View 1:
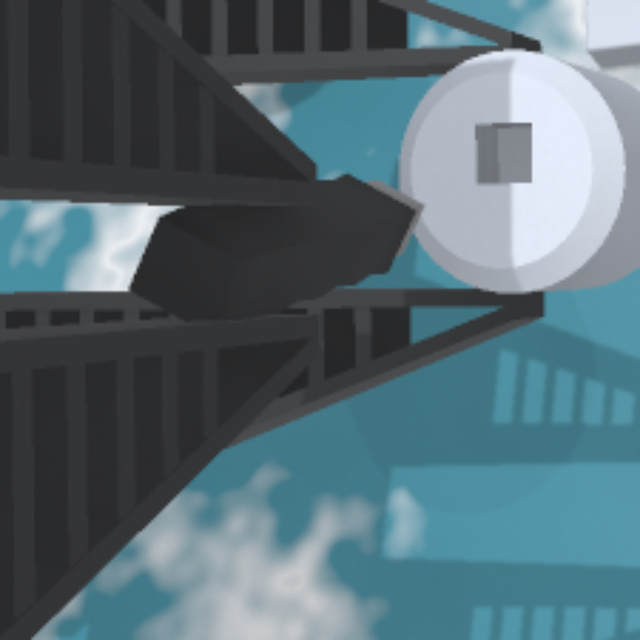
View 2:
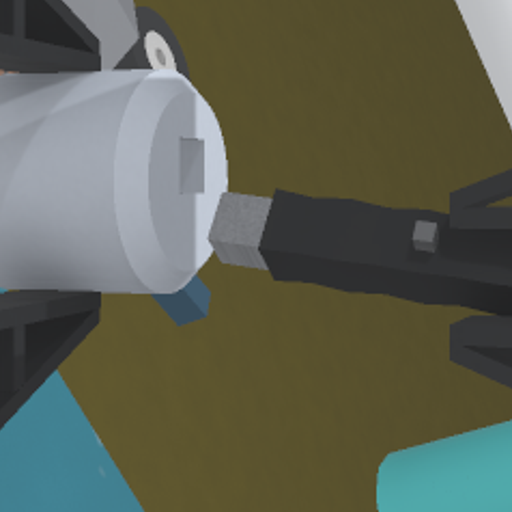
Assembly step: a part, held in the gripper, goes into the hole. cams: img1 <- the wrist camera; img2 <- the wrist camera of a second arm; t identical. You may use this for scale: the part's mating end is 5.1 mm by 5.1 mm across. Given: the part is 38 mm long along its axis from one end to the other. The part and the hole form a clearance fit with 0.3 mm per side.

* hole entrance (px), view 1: (503, 153)
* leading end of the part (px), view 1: (390, 216)
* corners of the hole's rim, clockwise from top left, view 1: (475, 124), (531, 122), (532, 182), (476, 184)
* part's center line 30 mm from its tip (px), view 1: (238, 259)
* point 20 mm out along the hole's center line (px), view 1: (410, 139)
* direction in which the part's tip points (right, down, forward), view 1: [0.17, -0.12, 0.98]
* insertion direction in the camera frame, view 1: [0.25, 0.00, 0.97]
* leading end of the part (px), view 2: (220, 227)
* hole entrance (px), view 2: (192, 166)
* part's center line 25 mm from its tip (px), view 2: (478, 265)
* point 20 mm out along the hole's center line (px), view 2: (376, 165)
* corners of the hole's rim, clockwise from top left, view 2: (179, 137), (204, 139), (204, 193), (179, 193)
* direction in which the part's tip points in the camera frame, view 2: [-0.96, -0.13, 0.23]
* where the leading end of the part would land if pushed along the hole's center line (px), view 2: (154, 226)
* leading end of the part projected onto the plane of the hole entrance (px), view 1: (424, 218)

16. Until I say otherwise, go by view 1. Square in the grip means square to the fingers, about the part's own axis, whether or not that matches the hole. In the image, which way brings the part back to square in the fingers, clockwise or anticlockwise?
anticlockwise

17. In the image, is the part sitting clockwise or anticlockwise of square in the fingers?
clockwise

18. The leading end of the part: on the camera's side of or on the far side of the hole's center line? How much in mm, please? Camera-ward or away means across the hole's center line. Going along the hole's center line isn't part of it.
far side, 7.5 mm

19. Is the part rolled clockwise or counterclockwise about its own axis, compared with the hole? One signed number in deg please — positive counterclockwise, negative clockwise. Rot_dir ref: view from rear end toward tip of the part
-29

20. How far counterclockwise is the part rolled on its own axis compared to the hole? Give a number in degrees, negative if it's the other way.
-29

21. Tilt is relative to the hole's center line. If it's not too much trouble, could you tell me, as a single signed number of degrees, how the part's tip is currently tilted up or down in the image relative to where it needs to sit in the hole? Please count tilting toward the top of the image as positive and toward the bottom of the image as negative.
+7°

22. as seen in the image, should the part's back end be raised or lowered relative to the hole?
it should be raised.

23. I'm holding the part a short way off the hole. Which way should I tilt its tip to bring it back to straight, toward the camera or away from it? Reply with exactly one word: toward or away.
toward

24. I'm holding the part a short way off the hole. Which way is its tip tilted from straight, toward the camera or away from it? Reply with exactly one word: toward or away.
away
